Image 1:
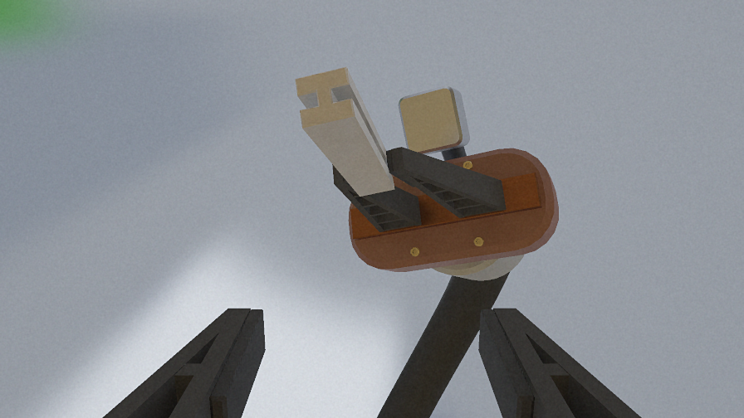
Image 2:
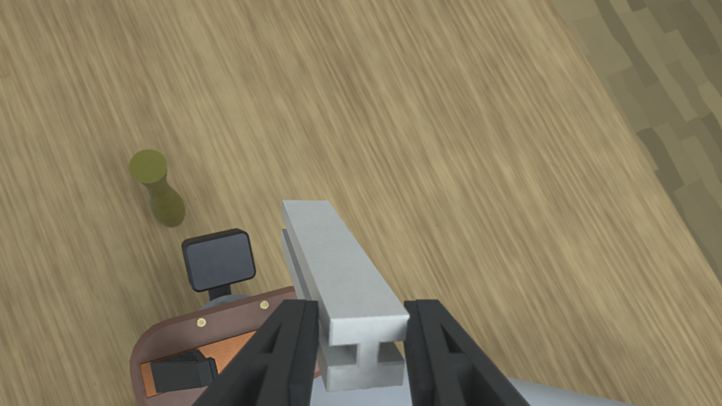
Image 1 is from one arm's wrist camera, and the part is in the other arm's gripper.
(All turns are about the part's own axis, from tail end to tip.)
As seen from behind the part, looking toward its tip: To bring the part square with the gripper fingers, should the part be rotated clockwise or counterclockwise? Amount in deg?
Counterclockwise, 4°

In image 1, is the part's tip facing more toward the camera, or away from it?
Toward

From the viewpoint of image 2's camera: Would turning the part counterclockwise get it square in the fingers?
Yes

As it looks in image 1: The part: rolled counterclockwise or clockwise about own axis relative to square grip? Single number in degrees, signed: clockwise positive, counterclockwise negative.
-4

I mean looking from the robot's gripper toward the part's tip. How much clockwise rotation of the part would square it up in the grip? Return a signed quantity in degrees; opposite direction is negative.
-4
